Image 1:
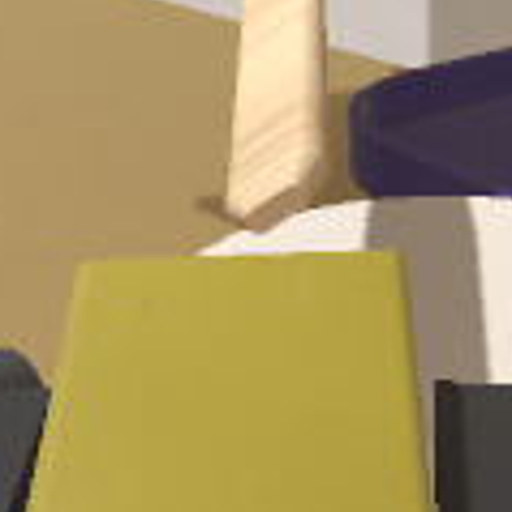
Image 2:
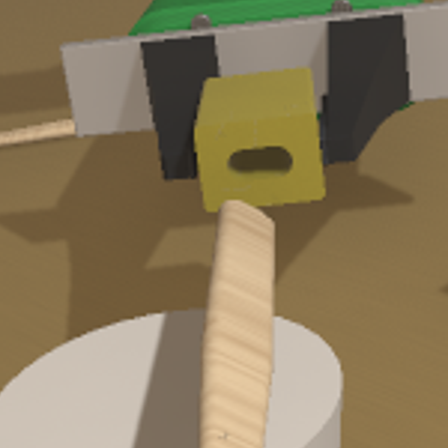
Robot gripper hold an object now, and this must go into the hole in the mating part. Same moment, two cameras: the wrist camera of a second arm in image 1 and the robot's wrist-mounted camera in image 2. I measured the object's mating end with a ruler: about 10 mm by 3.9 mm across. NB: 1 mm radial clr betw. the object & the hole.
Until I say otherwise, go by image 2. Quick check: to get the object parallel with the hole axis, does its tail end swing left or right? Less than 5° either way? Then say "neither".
neither
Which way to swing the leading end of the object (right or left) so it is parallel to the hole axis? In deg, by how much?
0°
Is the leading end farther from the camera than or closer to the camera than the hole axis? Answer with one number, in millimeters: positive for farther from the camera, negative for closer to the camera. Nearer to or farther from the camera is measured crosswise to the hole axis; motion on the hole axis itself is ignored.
1
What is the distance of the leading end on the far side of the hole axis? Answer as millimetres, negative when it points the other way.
1
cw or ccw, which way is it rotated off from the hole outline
cw
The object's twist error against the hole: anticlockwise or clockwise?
The twist error is clockwise.
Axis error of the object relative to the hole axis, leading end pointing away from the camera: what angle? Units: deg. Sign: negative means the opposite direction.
-1
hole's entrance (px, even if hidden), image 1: (246, 357)
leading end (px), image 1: (277, 209)
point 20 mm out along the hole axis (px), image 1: (252, 226)
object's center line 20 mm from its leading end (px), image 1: (280, 113)
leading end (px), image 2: (247, 211)
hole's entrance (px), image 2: (260, 163)
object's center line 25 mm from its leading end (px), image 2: (243, 267)
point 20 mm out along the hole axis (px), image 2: (258, 197)
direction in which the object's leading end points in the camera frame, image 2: [-0.01, -0.40, 0.92]
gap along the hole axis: 24 mm
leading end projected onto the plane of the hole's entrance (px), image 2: (250, 169)
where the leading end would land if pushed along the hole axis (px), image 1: (274, 367)
